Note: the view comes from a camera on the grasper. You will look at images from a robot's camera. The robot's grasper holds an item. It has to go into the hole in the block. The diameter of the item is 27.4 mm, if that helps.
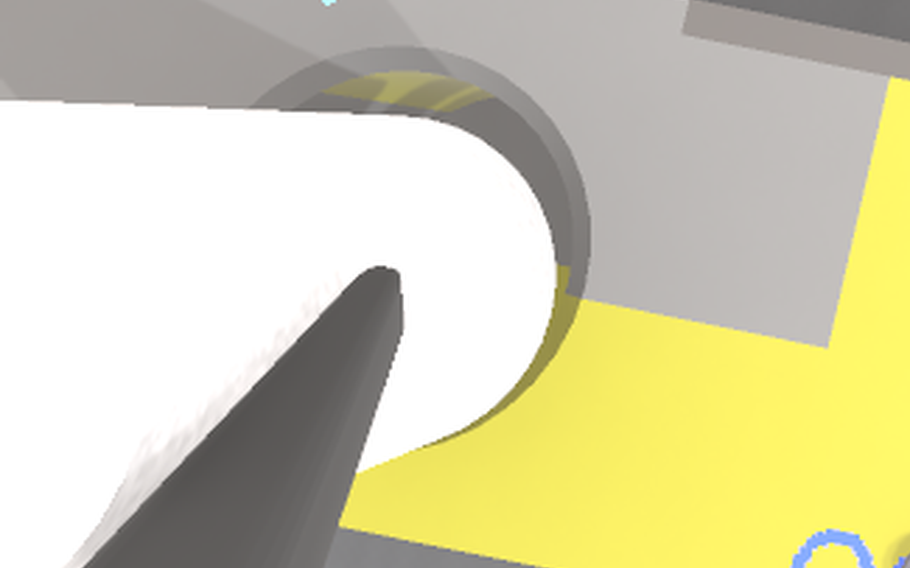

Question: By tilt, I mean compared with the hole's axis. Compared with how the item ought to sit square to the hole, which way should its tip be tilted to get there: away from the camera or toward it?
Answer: Toward it
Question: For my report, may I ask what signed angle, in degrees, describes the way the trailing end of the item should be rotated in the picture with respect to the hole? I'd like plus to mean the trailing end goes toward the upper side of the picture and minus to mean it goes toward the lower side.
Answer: +2°
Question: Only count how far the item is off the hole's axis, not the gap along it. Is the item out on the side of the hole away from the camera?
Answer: No
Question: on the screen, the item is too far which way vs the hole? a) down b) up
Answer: a
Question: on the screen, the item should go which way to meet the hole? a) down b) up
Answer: b
